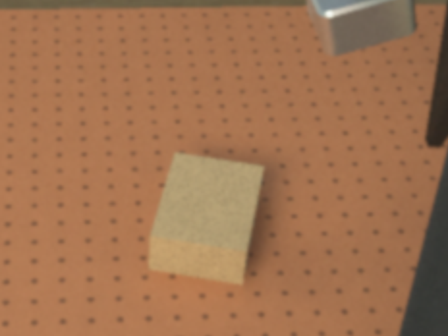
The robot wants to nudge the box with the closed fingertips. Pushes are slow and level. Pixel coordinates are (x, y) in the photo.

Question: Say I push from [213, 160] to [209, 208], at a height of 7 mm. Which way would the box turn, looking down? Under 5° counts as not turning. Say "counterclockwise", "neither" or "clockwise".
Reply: neither
